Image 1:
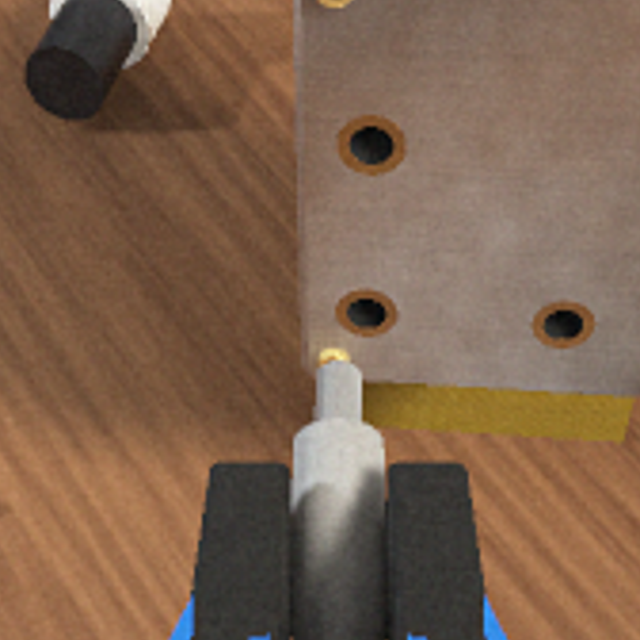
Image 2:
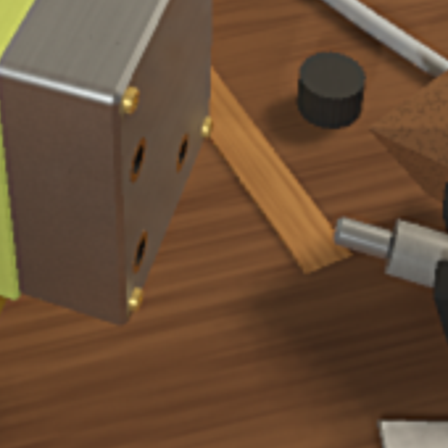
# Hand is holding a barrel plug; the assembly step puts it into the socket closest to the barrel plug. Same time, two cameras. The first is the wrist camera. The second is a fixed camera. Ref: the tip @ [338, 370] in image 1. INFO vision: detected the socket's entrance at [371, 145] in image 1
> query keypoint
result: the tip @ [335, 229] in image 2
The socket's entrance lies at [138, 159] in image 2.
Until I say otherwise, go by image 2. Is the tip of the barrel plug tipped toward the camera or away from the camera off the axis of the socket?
Toward
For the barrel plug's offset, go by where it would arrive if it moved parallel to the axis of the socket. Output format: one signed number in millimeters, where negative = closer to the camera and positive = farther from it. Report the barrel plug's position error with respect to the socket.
1
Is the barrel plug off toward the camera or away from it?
away
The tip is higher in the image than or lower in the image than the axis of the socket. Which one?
Lower
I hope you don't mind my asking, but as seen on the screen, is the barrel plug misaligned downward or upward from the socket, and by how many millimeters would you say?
Downward, 3 mm
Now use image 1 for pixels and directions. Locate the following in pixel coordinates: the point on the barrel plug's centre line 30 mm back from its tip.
[338, 589]
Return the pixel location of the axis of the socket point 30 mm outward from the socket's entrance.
[355, 291]
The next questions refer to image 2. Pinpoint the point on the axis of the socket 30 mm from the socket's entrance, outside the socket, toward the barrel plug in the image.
[280, 200]
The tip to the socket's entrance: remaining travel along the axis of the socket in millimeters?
41 mm
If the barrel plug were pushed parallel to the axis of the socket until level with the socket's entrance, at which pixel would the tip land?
[136, 172]
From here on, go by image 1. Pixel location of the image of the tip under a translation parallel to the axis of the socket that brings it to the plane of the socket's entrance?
[362, 161]
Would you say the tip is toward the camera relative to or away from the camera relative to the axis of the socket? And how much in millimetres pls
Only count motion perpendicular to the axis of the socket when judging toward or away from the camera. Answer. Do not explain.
Away, 3 mm
